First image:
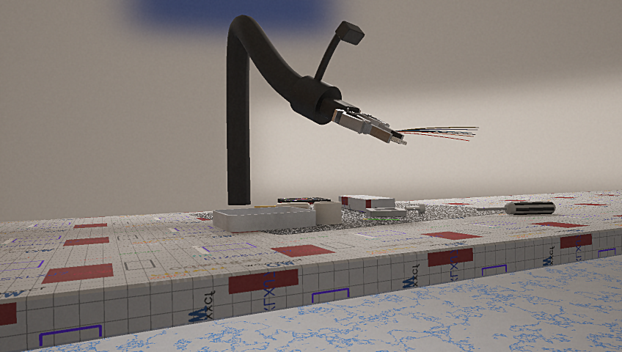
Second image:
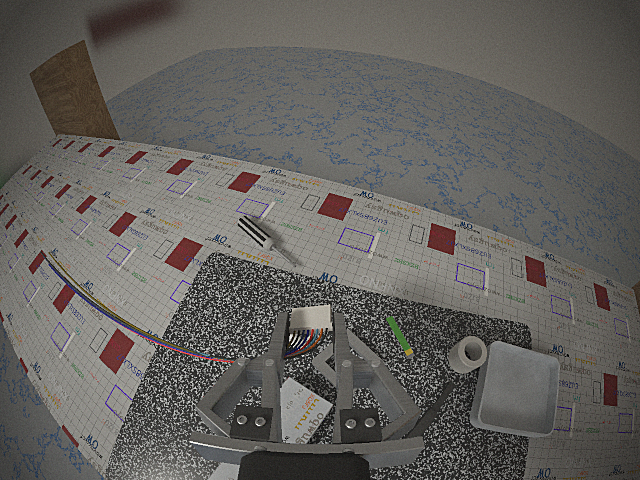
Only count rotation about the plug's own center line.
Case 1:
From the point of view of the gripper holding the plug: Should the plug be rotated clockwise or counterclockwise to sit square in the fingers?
clockwise
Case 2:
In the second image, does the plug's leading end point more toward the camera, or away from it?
away
